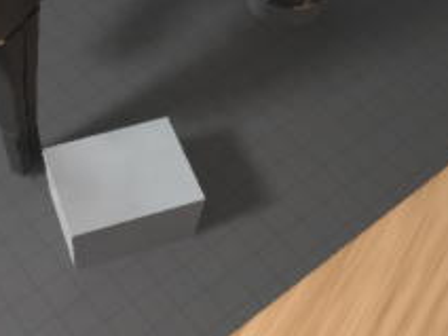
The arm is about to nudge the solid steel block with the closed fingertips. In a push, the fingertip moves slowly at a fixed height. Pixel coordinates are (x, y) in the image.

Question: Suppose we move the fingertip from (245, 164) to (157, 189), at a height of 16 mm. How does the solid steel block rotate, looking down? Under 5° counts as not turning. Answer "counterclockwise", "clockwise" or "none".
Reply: none
